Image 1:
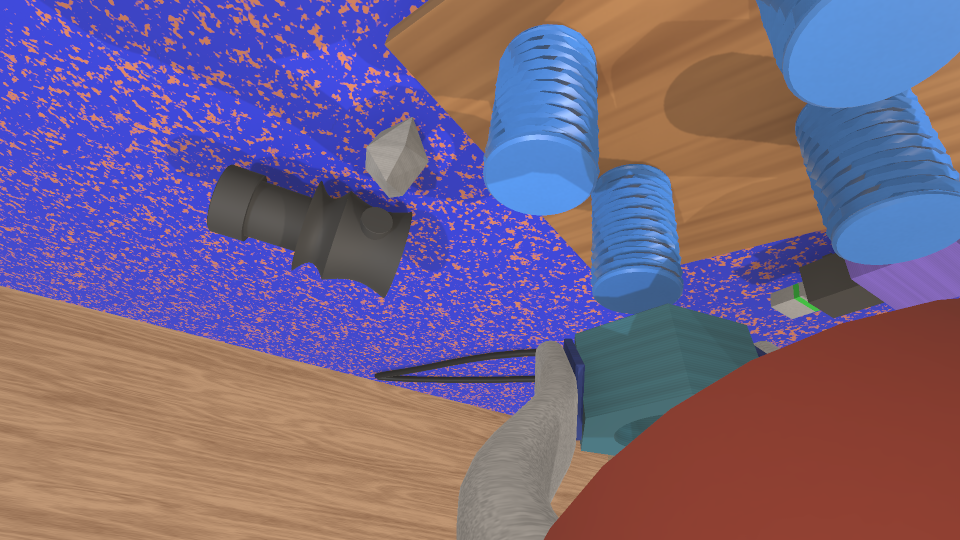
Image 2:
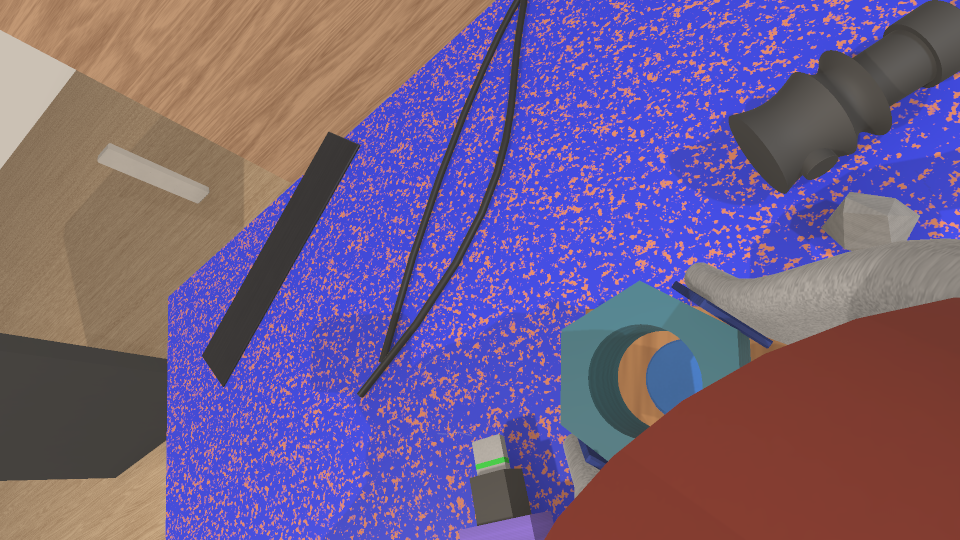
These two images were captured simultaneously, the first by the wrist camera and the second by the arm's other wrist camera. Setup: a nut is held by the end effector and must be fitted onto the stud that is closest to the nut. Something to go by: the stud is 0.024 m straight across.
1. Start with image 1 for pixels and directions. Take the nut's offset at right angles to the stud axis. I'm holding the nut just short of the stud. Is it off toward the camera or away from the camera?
It's off away from the camera.

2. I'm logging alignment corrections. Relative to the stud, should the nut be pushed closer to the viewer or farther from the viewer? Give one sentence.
It should be pushed closer to the viewer.

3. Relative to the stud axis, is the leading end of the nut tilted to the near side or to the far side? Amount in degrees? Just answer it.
far side, 2°

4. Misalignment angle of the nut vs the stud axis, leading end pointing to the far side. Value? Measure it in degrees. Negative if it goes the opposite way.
2

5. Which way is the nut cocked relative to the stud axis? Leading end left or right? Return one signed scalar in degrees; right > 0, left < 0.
-8

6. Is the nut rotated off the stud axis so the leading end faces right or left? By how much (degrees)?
left, 8°
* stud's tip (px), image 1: (636, 294)
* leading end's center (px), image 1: (651, 350)
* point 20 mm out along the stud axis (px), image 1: (640, 364)
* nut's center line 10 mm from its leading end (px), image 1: (660, 389)
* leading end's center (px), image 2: (665, 380)
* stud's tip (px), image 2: (687, 379)
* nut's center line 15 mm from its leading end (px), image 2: (648, 380)
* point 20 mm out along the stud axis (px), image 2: (670, 368)
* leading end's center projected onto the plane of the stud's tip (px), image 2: (679, 387)
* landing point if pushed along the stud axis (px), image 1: (647, 296)

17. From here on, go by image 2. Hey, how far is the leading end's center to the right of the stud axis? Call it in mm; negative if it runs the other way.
-2

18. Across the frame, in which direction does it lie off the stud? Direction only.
left
